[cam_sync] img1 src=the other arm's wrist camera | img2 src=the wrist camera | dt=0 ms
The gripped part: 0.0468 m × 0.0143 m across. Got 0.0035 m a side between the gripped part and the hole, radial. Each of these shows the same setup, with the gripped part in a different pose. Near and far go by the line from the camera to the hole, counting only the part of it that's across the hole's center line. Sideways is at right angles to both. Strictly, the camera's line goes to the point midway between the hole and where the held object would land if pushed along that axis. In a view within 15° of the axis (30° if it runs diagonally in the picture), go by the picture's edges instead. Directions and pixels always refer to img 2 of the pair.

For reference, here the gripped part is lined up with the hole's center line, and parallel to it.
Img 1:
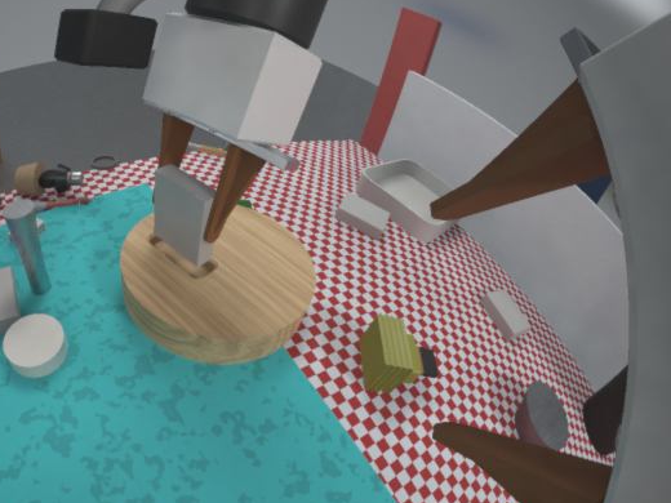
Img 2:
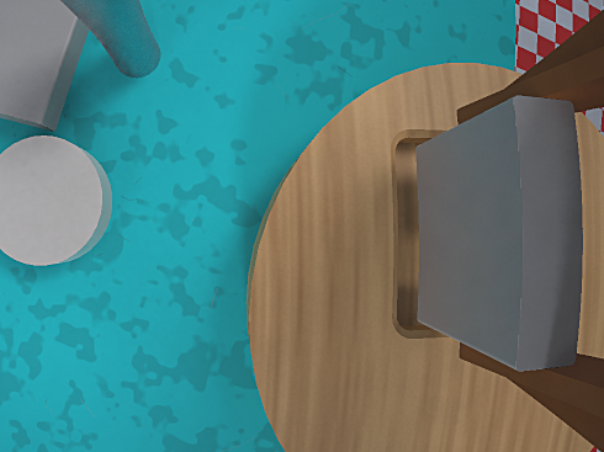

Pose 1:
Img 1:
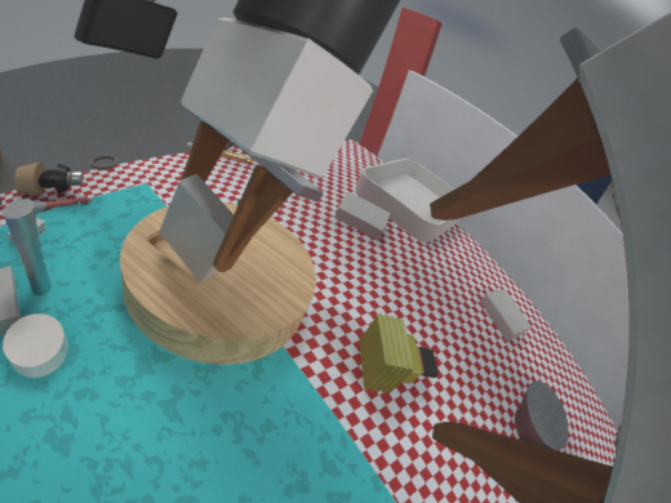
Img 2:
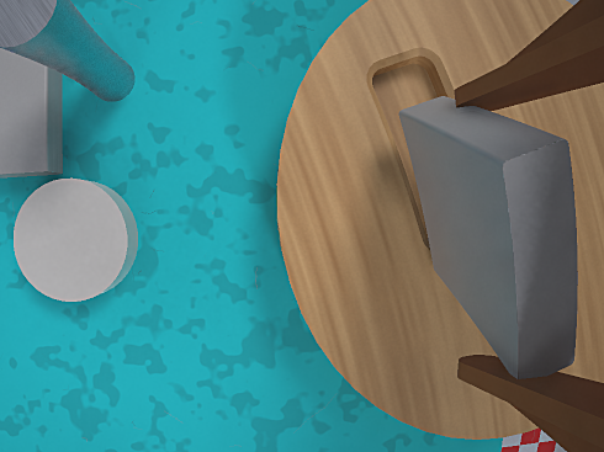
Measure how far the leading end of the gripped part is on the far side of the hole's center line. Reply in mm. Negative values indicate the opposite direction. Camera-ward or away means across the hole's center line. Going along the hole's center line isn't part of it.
-4.5
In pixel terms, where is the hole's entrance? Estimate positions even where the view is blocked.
(435, 148)

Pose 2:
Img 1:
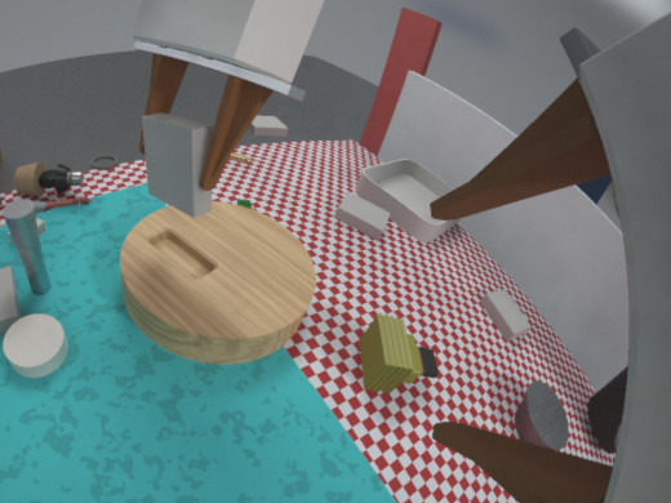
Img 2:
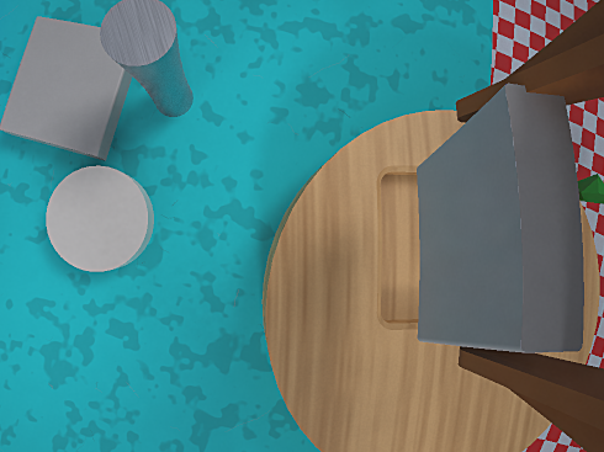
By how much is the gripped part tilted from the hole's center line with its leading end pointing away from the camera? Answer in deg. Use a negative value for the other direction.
0
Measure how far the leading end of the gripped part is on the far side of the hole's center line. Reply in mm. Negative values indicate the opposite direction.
-6.2
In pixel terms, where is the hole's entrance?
(411, 248)

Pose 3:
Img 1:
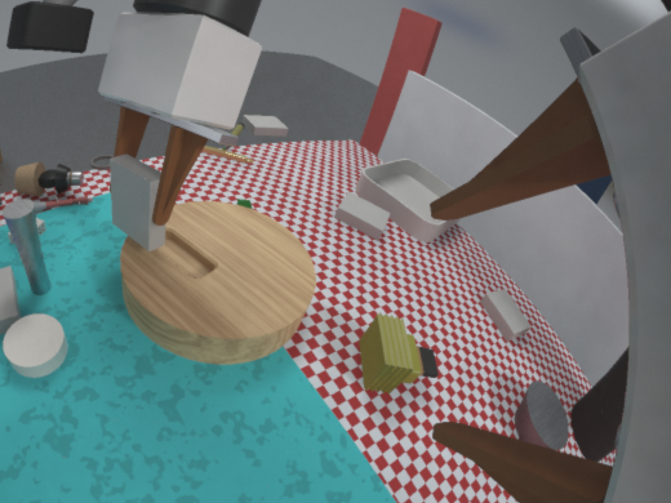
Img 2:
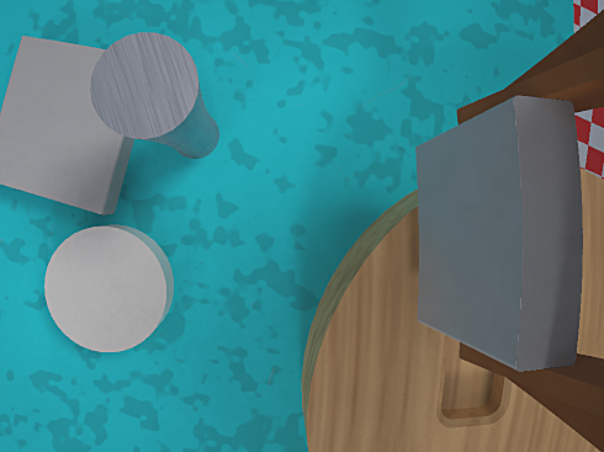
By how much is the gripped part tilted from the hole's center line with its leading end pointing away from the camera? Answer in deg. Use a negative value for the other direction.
-2
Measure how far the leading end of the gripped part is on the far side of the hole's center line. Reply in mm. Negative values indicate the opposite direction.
-26.7
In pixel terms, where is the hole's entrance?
(482, 334)

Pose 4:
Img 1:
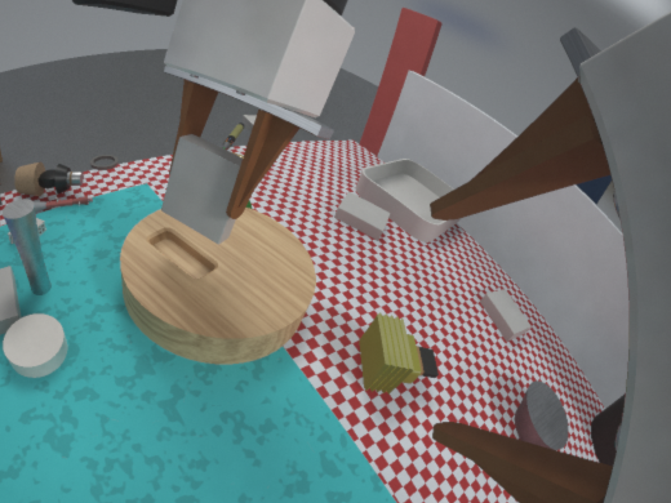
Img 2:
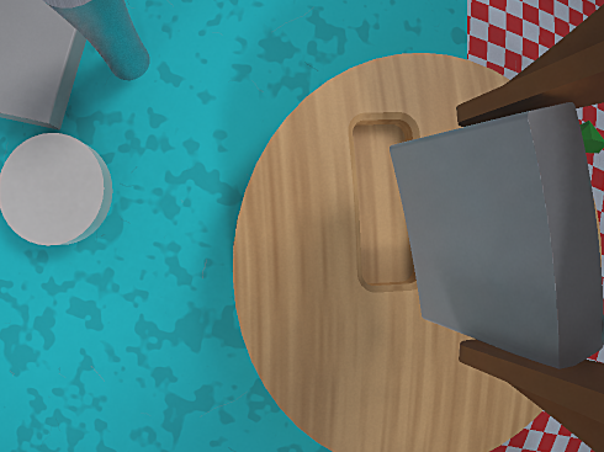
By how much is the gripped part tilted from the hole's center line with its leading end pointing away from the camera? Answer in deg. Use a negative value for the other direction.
-10
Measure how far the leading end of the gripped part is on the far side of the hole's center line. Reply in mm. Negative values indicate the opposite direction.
0.3
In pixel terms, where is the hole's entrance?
(390, 201)

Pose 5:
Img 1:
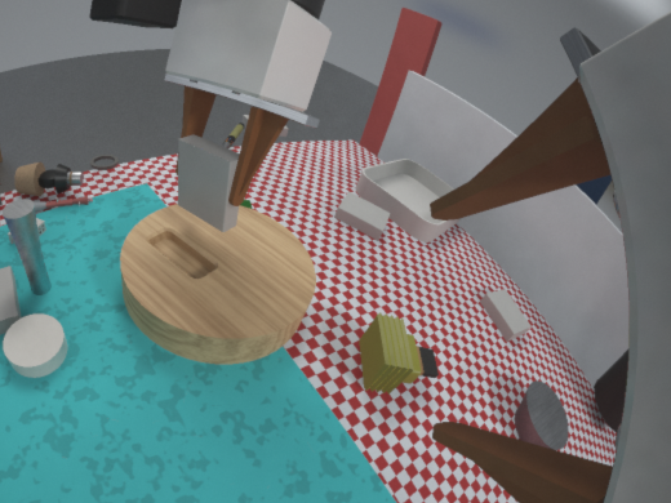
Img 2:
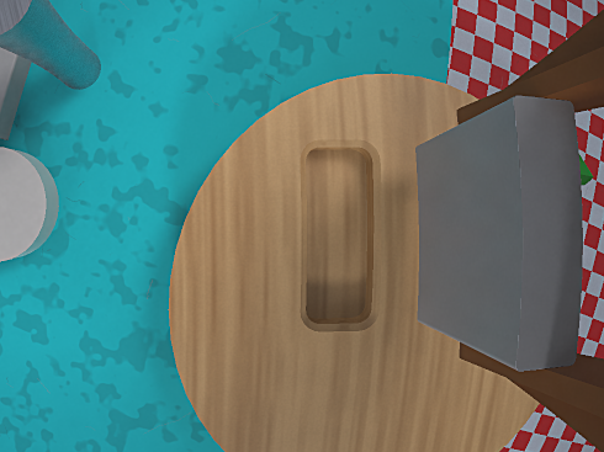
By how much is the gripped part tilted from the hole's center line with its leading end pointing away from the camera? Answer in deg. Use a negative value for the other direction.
1
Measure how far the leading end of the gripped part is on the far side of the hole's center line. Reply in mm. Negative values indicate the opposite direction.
23.1
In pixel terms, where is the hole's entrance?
(342, 236)
